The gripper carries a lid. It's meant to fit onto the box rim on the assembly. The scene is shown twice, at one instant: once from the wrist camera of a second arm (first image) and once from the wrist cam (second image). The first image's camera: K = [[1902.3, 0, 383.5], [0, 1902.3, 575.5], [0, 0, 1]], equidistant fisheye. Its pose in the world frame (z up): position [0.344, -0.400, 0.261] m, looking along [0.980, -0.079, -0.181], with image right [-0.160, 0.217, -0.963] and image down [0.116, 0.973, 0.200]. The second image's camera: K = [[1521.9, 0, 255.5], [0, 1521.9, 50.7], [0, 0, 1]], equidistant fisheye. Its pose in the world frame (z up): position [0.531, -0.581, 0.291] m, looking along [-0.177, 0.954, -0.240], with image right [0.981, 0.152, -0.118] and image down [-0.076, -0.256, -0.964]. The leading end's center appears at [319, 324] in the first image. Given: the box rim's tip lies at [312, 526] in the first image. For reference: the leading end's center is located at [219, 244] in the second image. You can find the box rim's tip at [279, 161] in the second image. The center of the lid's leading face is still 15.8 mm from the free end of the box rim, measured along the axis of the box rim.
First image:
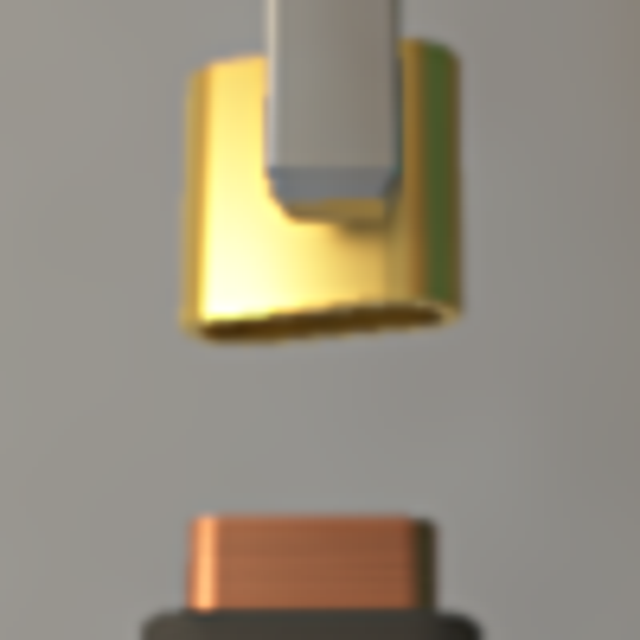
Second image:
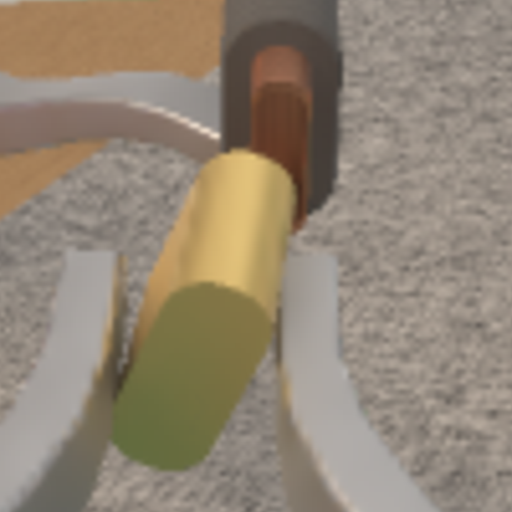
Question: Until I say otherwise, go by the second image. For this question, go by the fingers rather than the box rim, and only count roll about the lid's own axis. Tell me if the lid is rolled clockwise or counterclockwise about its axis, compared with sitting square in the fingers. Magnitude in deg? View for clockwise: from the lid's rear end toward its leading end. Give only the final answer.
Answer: 22° clockwise
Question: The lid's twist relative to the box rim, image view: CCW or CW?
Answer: CW
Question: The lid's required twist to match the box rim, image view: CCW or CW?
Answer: CCW
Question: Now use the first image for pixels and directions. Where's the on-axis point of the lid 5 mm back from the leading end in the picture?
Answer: [319, 267]
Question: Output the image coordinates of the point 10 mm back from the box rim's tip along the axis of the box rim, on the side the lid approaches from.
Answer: [313, 413]
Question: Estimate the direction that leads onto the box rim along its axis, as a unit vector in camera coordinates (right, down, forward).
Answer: [0.00, 0.98, -0.22]
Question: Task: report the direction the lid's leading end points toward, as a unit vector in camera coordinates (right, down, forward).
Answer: [0.00, 0.99, -0.12]
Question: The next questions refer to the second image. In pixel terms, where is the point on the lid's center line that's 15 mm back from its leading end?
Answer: [198, 331]
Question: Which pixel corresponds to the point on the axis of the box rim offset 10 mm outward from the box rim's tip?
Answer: [279, 210]
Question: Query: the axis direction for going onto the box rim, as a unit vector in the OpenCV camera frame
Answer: [0.02, -0.47, 0.88]
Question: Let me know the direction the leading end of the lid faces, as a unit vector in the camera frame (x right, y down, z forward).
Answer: [0.12, -0.46, 0.88]
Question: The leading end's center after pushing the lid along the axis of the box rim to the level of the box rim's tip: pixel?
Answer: [224, 165]
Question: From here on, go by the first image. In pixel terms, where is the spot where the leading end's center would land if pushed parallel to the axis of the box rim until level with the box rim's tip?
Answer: [317, 507]
